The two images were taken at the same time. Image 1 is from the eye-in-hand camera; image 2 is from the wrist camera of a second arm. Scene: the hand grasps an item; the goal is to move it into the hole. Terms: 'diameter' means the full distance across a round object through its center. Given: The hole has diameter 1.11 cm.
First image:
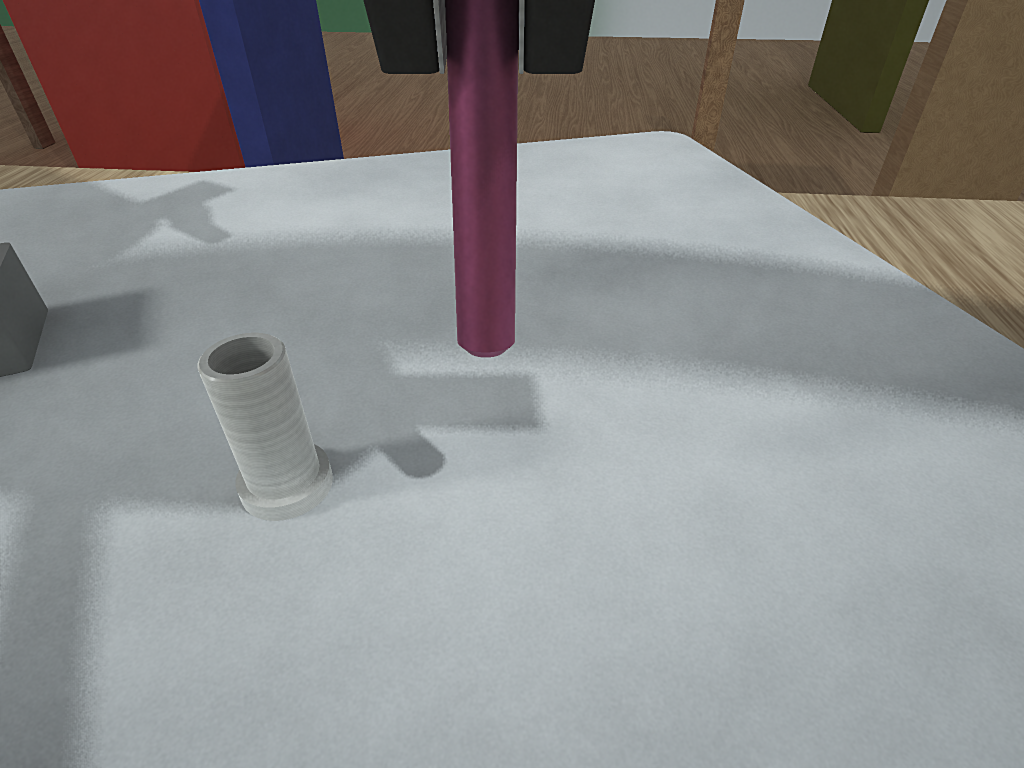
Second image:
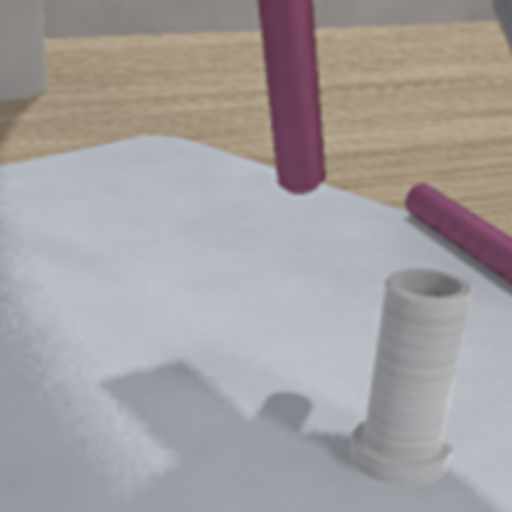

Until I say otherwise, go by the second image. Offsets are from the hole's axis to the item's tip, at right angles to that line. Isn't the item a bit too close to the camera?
No

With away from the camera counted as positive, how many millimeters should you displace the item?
-35.6 mm

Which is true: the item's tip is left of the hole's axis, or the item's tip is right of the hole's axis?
Left

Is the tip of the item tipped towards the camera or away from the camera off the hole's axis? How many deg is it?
7 degrees away

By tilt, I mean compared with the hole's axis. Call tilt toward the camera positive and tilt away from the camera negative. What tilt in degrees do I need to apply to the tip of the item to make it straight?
+7°
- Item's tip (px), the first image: x=486, y=349
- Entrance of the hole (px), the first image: x=241, y=354
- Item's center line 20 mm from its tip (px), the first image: x=484, y=231
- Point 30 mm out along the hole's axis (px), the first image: x=182, y=188
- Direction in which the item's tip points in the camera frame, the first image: [-0.01, 0.89, 0.46]
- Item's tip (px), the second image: x=302, y=187
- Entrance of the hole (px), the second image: x=429, y=283
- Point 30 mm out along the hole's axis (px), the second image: x=462, y=89
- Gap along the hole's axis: 3.0 mm
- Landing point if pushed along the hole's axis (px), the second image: x=301, y=203
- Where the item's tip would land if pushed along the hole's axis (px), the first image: x=486, y=363

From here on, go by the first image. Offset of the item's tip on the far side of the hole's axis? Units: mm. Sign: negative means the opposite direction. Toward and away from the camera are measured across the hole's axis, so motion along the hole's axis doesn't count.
-15.4

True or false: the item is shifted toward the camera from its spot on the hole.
True
